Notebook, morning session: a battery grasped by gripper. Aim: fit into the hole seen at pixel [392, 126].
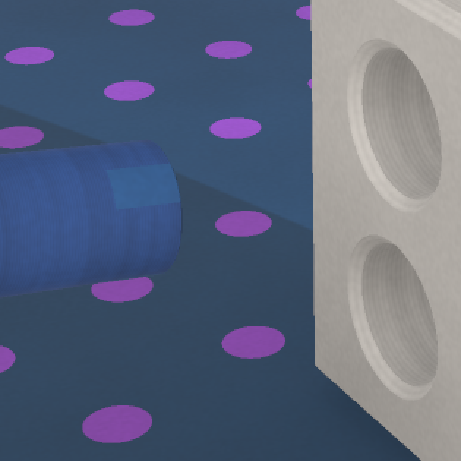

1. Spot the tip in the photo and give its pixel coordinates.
[155, 206]
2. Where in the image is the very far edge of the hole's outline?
[357, 135]
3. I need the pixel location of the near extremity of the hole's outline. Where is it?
[430, 116]
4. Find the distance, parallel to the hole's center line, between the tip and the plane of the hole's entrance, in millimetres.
21.0 mm
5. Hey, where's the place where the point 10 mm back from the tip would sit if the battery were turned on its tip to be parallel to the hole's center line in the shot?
[63, 230]
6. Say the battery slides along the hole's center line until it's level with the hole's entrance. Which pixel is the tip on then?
[331, 161]
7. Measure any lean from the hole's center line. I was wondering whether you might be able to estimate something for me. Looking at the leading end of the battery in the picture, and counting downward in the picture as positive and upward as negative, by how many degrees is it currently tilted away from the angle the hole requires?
+7°
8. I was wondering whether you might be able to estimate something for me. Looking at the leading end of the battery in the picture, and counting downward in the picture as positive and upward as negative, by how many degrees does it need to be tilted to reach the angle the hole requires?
-7°
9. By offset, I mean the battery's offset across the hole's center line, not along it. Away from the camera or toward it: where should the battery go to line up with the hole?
Toward it
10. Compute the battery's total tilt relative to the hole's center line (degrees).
8°
